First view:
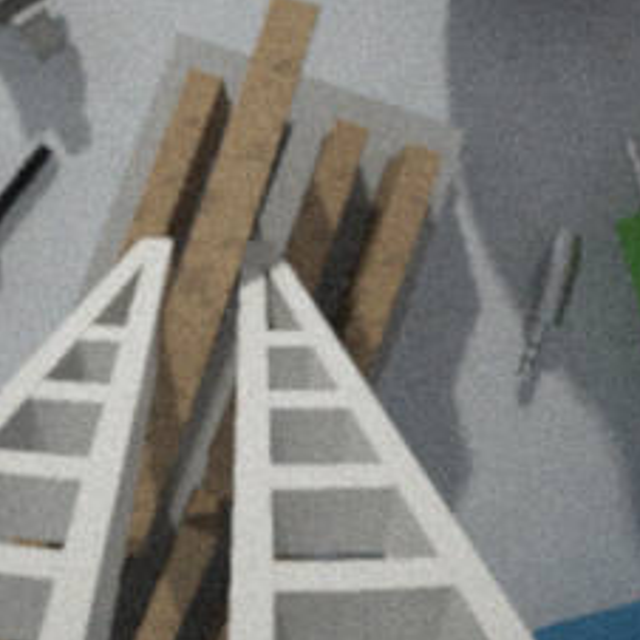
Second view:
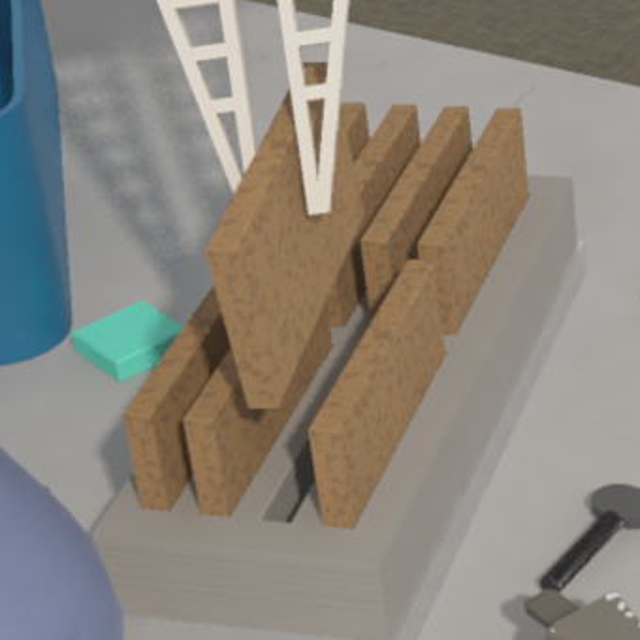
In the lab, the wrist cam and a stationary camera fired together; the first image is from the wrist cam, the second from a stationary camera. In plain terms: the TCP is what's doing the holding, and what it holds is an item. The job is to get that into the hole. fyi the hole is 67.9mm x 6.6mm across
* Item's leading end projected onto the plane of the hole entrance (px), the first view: (220, 281)
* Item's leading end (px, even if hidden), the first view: (208, 285)
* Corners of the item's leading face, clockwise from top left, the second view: (338, 214), (364, 214), (277, 409), (248, 409)
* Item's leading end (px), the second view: (309, 306)
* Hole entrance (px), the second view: (327, 428)
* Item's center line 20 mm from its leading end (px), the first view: (209, 277)
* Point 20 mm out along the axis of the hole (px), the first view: (212, 284)
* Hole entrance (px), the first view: (219, 281)

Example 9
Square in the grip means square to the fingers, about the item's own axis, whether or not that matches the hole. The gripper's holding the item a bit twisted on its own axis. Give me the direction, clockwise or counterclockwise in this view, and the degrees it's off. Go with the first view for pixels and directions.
Clockwise, 16.9°

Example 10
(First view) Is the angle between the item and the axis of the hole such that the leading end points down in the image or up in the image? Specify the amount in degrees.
4.8 degrees down

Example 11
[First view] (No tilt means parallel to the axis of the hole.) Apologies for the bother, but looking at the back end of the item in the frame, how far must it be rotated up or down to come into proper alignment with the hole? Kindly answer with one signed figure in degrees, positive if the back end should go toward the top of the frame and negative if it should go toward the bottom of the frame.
-4.8°
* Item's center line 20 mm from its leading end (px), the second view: (289, 227)

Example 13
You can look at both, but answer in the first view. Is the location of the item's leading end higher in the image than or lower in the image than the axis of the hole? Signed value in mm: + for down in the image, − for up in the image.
0.0

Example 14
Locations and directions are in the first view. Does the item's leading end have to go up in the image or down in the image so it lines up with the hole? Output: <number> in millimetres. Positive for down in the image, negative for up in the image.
0.0
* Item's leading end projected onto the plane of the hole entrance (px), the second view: (327, 428)

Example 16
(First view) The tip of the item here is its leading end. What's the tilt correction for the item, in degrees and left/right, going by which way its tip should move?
4.4° right

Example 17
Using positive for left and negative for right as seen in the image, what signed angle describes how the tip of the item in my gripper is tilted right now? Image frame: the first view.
4.4°

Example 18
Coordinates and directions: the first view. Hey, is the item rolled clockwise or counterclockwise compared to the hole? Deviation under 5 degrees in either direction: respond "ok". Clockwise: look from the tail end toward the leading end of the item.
ok

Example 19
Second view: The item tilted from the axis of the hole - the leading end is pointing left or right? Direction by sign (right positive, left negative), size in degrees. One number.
4.6

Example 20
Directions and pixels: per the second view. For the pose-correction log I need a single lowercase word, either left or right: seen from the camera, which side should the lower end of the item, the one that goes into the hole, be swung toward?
left
